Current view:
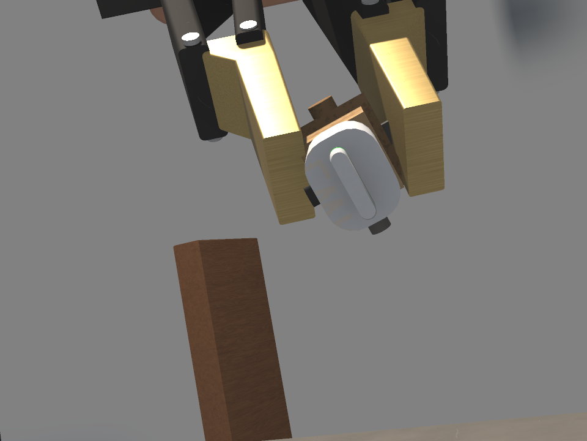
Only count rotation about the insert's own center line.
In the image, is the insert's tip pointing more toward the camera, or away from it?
Toward
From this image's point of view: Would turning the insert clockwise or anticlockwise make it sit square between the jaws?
Clockwise
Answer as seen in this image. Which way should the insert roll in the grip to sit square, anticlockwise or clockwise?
Clockwise
